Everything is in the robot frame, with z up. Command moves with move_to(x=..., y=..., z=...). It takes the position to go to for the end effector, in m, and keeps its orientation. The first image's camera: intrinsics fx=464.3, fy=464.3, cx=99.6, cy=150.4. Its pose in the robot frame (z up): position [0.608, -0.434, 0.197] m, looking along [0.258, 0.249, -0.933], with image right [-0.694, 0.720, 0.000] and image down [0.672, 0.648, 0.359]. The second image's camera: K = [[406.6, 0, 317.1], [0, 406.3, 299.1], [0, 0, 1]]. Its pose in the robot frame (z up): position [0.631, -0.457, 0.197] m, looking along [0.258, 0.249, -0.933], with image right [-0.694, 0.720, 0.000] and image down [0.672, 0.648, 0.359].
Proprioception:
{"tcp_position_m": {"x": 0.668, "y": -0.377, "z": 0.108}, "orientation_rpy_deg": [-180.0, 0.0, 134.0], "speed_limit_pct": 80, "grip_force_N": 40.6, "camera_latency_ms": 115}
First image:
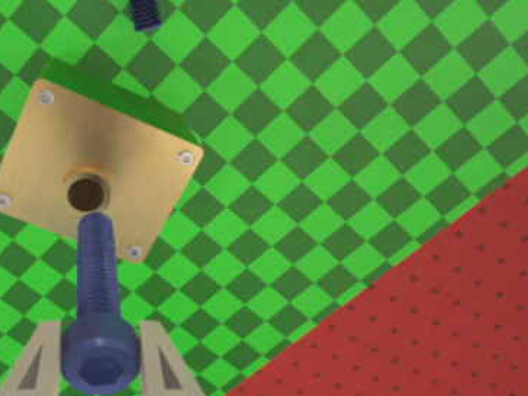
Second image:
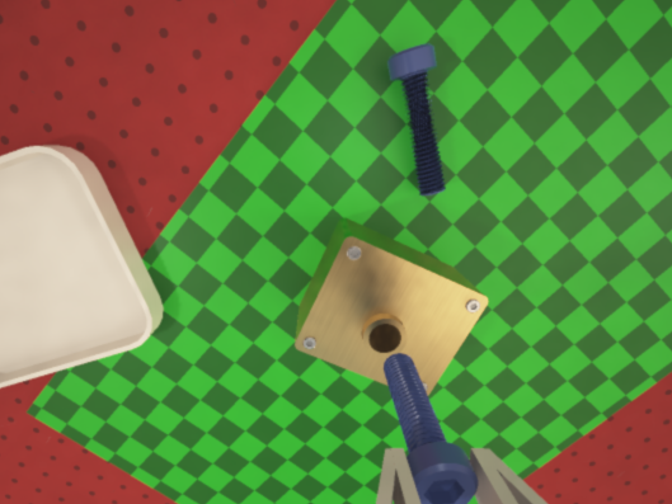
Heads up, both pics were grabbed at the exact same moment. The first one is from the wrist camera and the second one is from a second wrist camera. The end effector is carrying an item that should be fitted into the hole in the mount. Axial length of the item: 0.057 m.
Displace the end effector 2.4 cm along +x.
move_to(x=0.692, y=-0.377, z=0.108)
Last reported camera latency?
115 ms
